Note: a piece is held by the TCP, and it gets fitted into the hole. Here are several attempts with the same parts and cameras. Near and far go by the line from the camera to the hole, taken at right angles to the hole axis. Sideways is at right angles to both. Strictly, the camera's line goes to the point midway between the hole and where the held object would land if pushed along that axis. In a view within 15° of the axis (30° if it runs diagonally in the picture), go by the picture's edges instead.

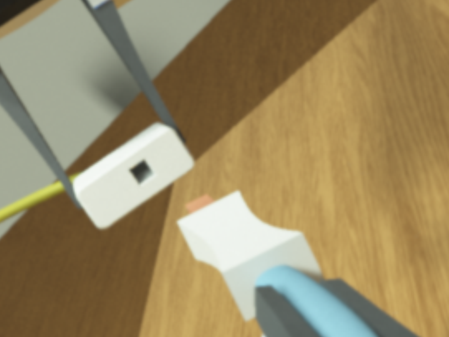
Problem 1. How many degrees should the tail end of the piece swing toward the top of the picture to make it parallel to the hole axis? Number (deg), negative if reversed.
0
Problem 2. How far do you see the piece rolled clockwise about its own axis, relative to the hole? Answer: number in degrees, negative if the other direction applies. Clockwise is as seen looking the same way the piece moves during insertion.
+8
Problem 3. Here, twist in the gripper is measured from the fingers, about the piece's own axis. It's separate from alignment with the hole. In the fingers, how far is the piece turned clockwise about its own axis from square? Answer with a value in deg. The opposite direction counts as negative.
-22

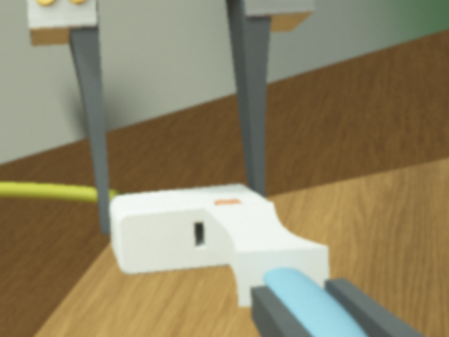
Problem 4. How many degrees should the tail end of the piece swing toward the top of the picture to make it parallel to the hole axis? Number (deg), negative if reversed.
-1
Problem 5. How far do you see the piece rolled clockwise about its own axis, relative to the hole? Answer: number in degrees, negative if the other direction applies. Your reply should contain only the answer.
+1
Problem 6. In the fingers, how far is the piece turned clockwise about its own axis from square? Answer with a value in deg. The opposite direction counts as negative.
+1

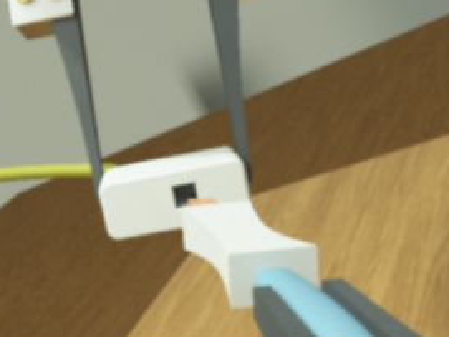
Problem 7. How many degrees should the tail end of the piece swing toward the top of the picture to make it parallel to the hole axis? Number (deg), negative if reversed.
-2
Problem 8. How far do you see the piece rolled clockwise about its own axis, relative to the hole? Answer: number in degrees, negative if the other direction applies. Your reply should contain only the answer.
+7
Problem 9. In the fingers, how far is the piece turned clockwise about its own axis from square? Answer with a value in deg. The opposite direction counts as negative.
0

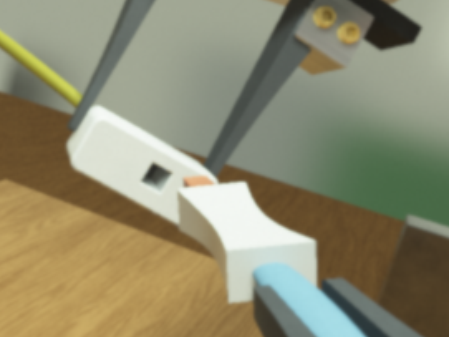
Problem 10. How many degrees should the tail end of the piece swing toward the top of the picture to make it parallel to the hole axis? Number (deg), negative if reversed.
0
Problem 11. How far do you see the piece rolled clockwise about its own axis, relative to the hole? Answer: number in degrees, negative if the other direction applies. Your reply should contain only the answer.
-35
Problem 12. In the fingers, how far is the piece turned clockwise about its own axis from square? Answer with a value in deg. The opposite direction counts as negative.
0

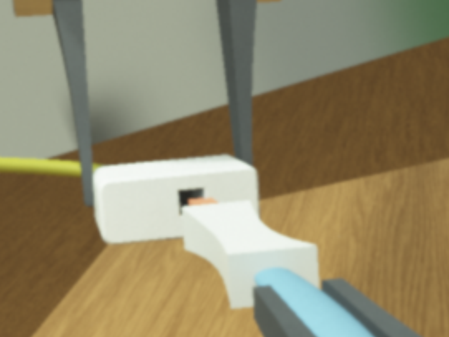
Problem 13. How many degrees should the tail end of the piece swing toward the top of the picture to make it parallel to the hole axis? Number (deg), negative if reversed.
0
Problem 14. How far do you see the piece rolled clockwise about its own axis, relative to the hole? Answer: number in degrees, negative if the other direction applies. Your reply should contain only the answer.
0
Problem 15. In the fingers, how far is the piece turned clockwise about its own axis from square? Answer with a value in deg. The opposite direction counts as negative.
0

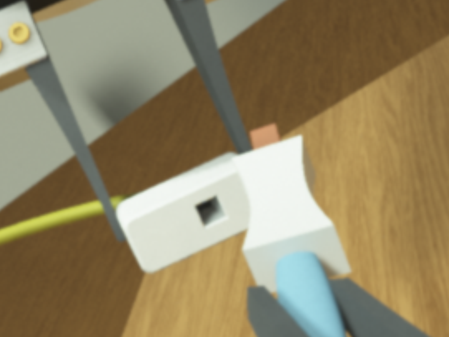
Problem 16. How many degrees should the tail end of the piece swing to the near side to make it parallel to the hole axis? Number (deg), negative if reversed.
-2
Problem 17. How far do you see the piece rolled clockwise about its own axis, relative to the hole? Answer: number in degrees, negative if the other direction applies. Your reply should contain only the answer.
+1
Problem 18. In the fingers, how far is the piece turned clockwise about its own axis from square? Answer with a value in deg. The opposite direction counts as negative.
-20

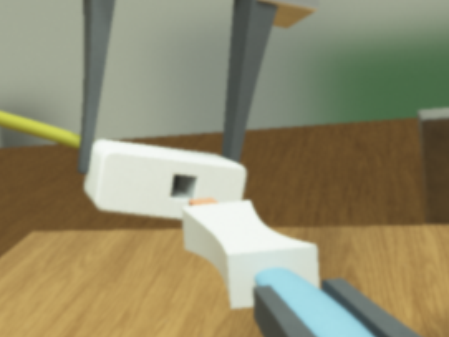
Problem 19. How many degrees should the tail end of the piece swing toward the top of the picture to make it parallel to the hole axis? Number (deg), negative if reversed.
-1
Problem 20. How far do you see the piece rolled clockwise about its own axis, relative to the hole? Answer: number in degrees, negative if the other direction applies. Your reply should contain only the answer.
-13
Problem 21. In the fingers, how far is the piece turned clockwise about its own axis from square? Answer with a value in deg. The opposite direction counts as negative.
0

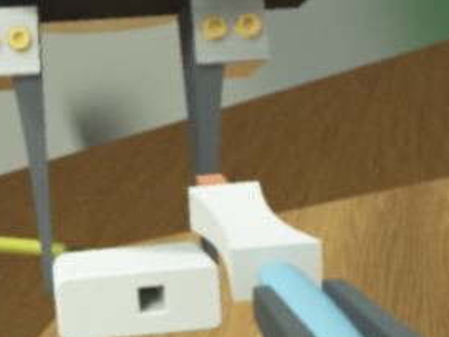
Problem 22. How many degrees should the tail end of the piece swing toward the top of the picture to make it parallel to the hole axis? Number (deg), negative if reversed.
+5
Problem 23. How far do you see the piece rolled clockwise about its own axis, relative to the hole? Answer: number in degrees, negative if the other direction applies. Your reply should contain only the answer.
0
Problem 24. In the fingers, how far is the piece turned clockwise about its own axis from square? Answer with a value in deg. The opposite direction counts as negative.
0
